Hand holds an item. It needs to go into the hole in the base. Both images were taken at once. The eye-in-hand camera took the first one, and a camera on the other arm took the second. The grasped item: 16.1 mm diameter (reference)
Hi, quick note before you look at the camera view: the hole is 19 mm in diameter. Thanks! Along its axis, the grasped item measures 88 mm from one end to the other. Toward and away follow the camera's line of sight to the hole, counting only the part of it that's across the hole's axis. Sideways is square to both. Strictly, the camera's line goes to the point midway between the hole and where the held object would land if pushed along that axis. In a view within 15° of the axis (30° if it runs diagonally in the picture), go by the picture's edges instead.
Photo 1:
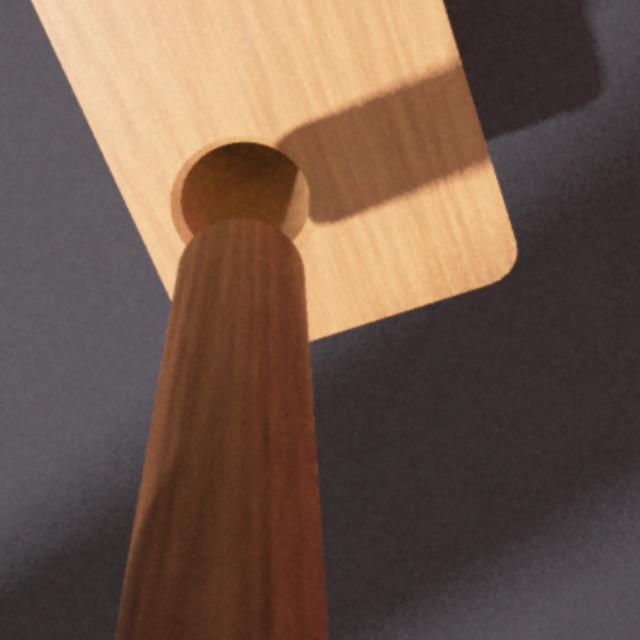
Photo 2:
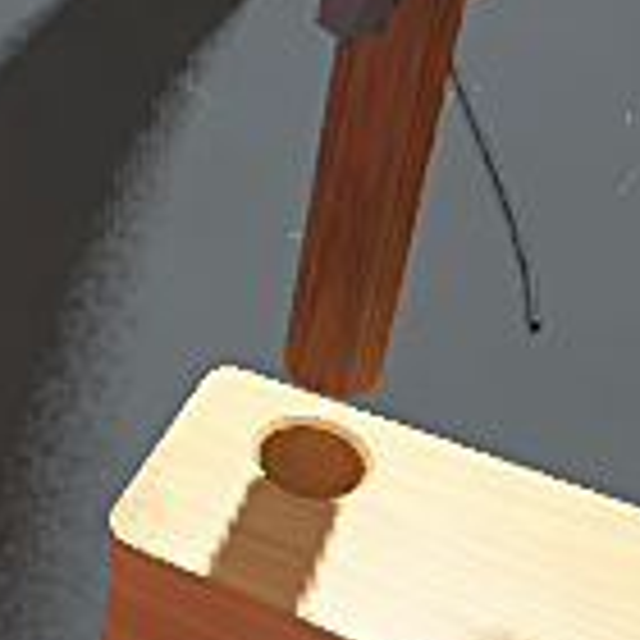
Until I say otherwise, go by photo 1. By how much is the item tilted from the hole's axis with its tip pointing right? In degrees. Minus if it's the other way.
0
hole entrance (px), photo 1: (245, 206)
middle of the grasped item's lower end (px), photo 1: (241, 276)
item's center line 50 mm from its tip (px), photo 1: (226, 570)
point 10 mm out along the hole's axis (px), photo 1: (243, 237)
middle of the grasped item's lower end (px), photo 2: (331, 365)
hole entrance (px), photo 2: (311, 455)
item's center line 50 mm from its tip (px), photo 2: (383, 104)
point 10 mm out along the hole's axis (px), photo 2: (320, 414)
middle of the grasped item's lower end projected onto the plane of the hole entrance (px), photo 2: (313, 456)
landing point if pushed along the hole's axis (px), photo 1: (244, 204)
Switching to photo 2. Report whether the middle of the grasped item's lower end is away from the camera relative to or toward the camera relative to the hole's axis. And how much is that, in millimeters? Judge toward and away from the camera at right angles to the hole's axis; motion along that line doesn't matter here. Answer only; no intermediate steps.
0 mm
